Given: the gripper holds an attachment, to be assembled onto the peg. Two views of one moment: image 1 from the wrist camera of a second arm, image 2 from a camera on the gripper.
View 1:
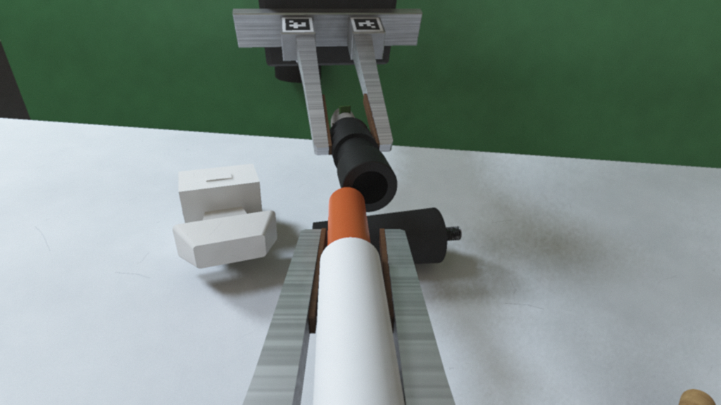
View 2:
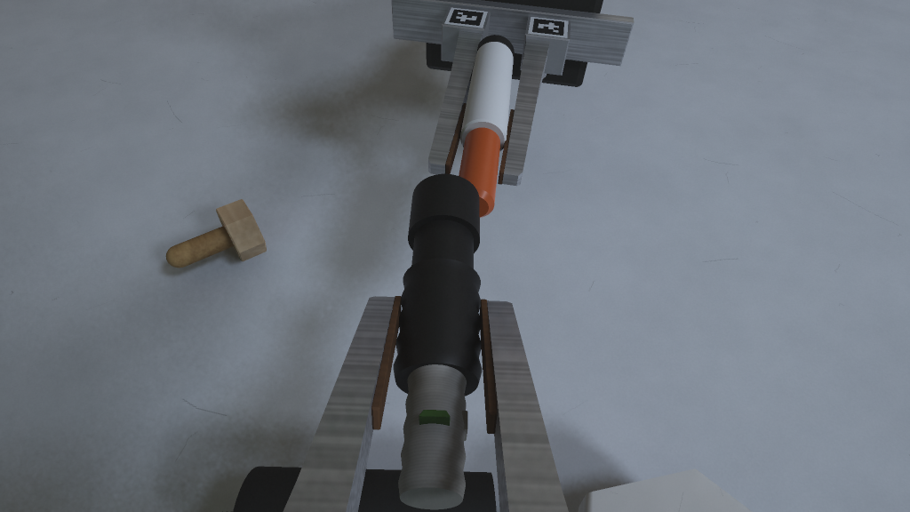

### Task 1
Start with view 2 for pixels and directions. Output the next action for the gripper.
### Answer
Swing the attachment's tail end 5.7 degrees left, pivoting on its leading end. Move the attachment 7.6 mm right and 2.9 mm to the far side. Then push it straight on.
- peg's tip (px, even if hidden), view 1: (346, 201)
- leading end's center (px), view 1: (370, 187)
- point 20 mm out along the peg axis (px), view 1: (344, 174)
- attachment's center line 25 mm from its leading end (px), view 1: (357, 158)
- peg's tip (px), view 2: (473, 207)
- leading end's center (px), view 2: (445, 198)
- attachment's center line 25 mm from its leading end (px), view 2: (442, 274)
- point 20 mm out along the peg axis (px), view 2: (465, 263)
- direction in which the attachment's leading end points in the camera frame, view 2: [0.02, -0.76, 0.64]
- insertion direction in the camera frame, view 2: [0.12, -0.75, 0.65]
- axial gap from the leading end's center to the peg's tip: 1.8 mm
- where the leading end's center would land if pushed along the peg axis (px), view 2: (446, 194)
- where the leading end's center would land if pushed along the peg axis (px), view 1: (370, 190)

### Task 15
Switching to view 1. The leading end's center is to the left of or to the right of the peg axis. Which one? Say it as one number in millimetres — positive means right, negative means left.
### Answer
7.7

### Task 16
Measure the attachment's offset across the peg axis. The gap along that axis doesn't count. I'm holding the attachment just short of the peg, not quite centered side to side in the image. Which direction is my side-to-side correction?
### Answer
Leftward.
